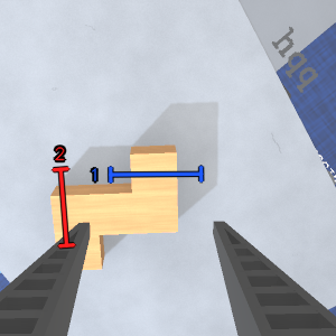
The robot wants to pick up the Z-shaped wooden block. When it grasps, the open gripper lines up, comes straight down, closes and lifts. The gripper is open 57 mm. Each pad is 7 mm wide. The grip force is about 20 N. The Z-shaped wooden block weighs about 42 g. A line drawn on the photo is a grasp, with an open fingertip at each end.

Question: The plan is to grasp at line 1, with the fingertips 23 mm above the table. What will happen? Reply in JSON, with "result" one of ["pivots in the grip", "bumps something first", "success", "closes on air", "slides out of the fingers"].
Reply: {"result": "closes on air"}
